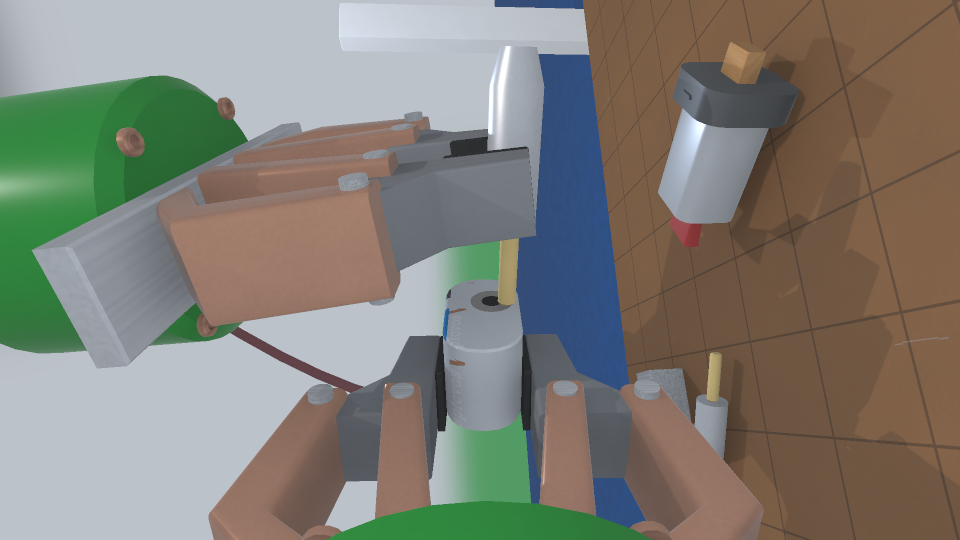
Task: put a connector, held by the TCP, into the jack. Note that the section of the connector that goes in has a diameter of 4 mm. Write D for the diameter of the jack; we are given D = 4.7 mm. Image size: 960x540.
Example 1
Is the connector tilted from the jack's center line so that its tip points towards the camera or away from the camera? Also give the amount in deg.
towards, 4°
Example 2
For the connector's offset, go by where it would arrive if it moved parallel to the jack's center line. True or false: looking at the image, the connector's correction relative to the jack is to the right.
False
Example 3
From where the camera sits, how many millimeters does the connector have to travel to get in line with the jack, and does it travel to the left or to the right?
3.3 mm, to the left
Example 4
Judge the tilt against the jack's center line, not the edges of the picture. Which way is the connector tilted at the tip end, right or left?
Left
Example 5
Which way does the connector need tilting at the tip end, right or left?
Right
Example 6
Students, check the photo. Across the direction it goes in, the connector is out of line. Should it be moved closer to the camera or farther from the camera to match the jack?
Farther
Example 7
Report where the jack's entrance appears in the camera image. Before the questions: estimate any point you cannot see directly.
(491, 301)
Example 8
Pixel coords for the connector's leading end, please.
(506, 303)
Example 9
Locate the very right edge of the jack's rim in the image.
(502, 301)
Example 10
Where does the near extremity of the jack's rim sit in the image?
(491, 306)
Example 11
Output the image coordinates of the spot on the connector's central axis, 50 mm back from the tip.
(517, 65)
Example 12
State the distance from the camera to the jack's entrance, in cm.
12.1 cm
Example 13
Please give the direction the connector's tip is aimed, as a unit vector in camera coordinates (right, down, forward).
[-0.02, 0.92, 0.38]
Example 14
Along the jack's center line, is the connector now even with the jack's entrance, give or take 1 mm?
yes
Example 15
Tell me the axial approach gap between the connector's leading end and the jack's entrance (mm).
0.3 mm
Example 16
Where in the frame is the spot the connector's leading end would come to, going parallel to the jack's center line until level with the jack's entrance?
(506, 304)
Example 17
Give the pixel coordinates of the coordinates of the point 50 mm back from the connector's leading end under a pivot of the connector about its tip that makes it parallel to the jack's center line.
(508, 66)
